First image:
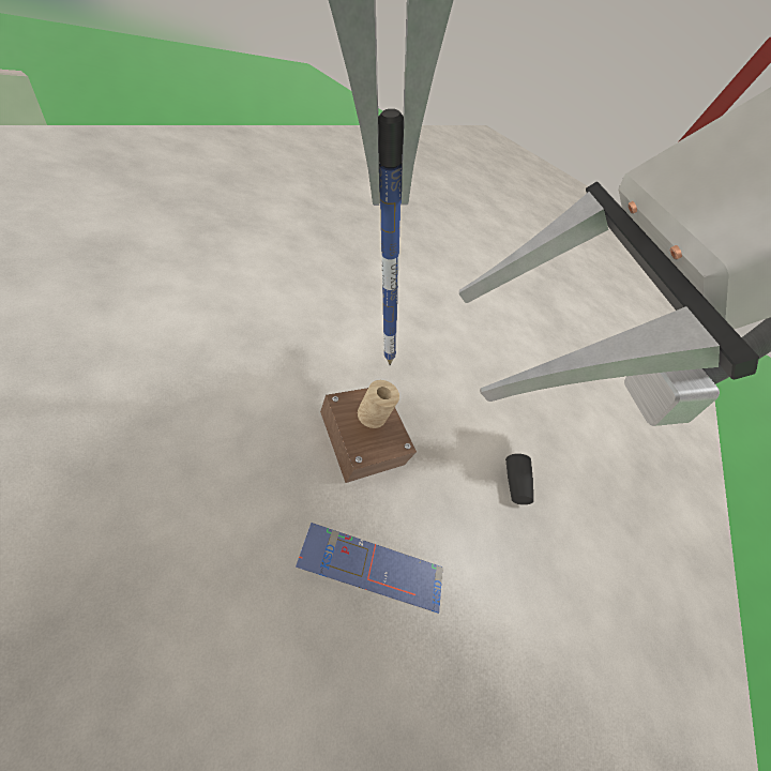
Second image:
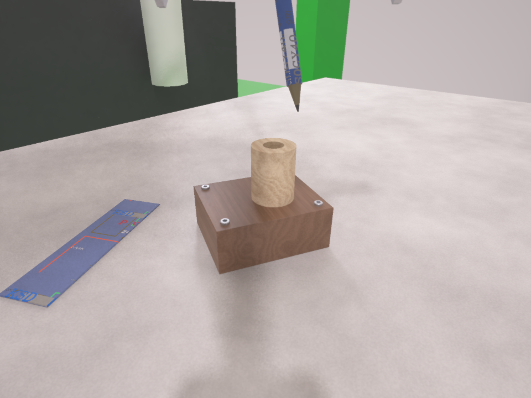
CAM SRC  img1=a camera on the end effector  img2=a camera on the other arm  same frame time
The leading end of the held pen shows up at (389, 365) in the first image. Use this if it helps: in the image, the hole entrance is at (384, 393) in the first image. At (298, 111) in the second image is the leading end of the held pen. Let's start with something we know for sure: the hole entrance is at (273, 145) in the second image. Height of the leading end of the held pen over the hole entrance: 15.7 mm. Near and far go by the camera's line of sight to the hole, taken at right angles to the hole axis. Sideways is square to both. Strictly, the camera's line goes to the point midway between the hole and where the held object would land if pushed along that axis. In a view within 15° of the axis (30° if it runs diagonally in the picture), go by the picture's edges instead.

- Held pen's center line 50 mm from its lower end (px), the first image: (390, 312)
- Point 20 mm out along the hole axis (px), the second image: (274, 102)
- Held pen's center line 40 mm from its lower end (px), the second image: (285, 20)
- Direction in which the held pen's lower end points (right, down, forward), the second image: [0.15, 0.98, 0.15]
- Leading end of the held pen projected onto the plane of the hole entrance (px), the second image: (296, 144)
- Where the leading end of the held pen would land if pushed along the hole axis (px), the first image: (382, 379)
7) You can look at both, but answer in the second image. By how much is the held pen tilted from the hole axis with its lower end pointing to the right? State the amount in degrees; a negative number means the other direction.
10
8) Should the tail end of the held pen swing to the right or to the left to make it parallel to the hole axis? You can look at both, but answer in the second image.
Right
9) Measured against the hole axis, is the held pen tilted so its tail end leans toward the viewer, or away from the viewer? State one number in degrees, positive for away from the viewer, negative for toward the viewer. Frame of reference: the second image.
19
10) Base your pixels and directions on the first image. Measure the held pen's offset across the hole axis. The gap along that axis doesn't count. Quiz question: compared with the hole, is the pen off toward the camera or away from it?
Away from it
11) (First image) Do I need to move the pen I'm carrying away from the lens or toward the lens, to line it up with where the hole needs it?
I need to move it toward the lens.
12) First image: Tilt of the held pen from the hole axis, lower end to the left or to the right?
Right
